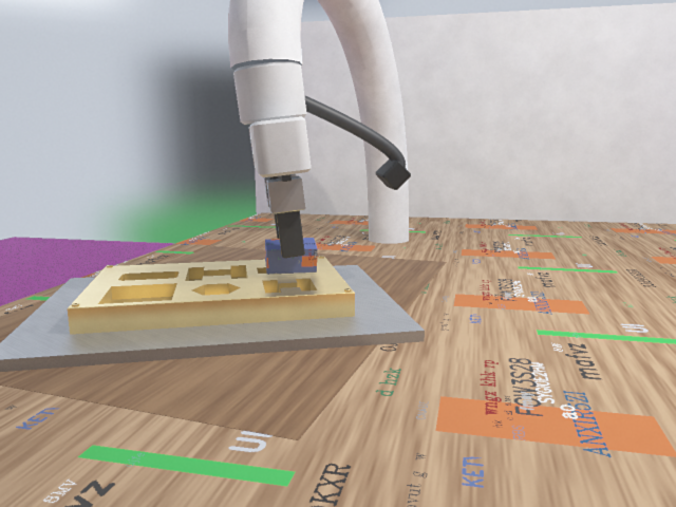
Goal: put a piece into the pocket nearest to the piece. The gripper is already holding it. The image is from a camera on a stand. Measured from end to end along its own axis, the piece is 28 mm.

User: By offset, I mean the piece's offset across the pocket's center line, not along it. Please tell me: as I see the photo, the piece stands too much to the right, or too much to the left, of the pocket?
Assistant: Too much to the right

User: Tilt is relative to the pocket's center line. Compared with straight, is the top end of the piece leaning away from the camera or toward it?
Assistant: Toward

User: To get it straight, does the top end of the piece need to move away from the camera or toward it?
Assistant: Away

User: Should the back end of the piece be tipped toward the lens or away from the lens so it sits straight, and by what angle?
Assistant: Away from the lens, 15°
